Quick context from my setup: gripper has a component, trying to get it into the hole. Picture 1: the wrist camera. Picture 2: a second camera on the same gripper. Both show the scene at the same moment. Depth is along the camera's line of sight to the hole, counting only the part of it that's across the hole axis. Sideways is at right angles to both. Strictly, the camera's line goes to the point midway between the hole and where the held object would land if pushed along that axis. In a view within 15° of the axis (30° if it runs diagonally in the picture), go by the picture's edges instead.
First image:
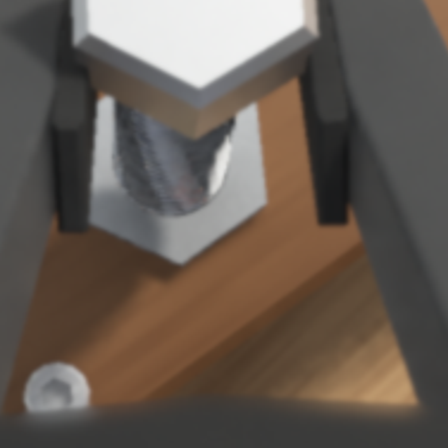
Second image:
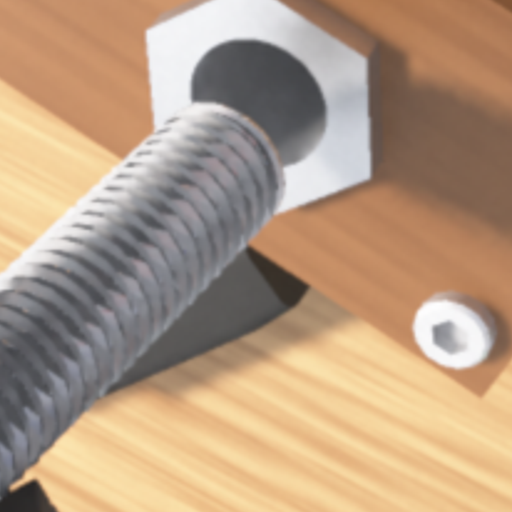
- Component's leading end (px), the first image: (168,161)
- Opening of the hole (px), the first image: (170,160)
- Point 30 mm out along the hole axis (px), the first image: (167,118)
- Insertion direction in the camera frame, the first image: [0.02, 0.20, 0.98]
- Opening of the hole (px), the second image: (257,104)
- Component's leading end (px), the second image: (224,164)
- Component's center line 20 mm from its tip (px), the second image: (95,291)
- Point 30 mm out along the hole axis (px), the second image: (109,294)
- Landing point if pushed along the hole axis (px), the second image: (273,100)
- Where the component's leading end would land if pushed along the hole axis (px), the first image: (169,174)
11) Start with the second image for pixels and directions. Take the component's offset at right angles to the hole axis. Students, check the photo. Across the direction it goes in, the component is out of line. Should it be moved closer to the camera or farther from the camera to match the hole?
Farther
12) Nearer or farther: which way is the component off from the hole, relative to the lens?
Nearer
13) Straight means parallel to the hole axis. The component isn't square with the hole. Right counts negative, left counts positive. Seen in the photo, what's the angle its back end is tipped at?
5°
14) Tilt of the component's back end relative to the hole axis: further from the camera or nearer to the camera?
Further
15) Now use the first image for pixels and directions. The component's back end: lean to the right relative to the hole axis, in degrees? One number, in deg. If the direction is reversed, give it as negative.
2
